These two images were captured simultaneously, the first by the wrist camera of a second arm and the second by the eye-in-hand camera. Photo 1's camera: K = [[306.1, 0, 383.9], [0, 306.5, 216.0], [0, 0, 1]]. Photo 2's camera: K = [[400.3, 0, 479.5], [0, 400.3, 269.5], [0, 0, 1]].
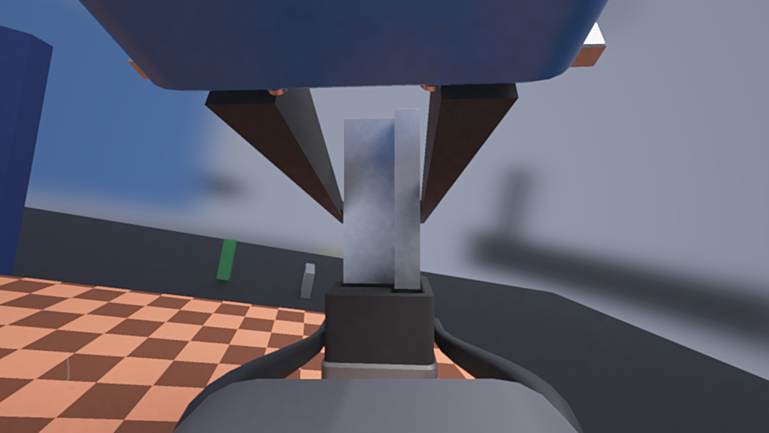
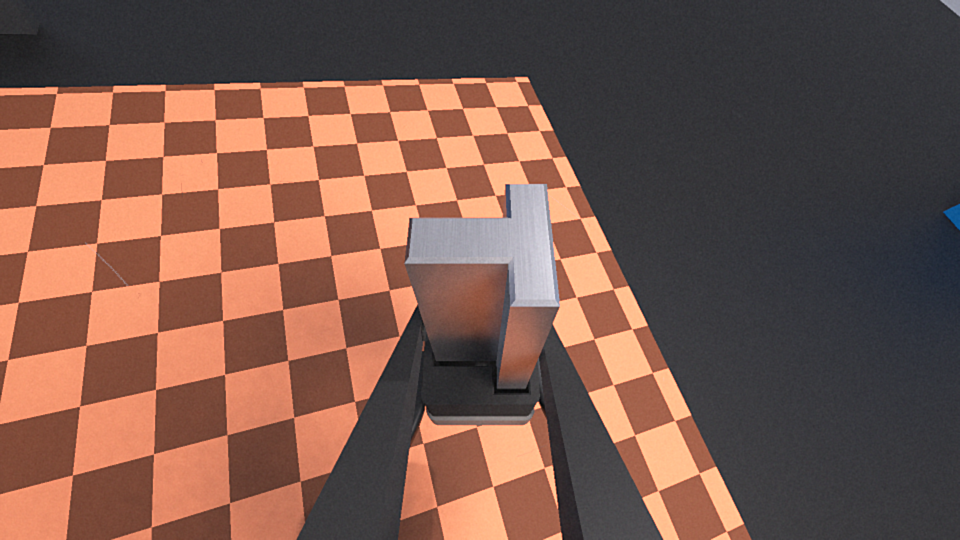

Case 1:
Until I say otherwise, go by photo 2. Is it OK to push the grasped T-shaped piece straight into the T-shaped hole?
Yes. It's lined up and straight, so push it straight in.
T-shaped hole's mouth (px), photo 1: (382, 283)
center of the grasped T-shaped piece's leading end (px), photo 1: (381, 283)
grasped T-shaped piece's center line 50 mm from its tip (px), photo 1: (381, 186)
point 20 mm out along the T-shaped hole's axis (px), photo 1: (382, 244)
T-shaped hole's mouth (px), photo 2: (480, 346)
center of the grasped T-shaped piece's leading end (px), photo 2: (480, 345)
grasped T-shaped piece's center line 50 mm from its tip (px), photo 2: (479, 296)
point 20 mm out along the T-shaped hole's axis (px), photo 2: (480, 329)
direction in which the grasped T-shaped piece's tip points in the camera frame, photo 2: [0.00, 0.49, 0.87]
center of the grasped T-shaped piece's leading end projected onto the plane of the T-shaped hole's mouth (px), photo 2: (480, 346)
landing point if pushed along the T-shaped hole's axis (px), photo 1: (381, 283)
